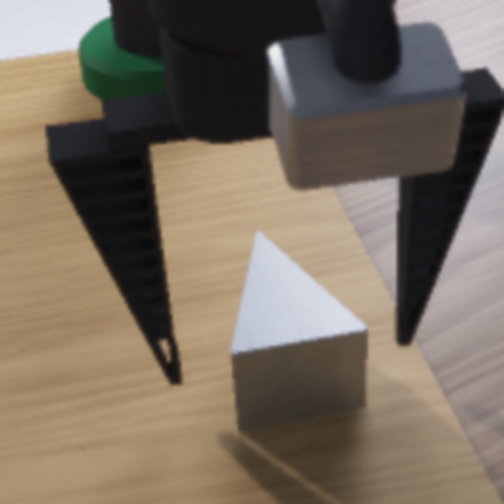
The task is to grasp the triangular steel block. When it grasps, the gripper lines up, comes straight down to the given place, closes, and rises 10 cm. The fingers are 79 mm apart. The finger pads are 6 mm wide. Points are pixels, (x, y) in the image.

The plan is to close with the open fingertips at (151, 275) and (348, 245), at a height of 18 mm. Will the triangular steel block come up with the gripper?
No
